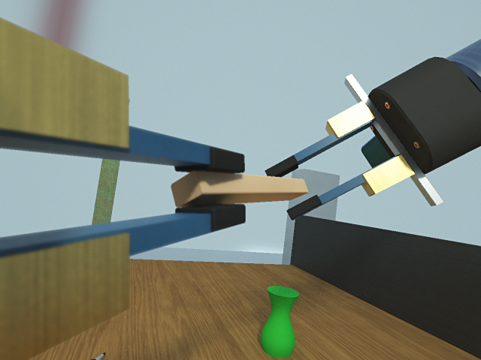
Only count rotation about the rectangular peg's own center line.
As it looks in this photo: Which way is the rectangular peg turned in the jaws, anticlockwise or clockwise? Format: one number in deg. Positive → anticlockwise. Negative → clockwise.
21
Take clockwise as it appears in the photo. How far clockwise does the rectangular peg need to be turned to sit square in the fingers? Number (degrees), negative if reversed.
21
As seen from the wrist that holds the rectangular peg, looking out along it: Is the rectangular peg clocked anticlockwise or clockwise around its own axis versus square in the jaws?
Anticlockwise
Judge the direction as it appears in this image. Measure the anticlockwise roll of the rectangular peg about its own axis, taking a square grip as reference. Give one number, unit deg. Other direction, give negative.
21
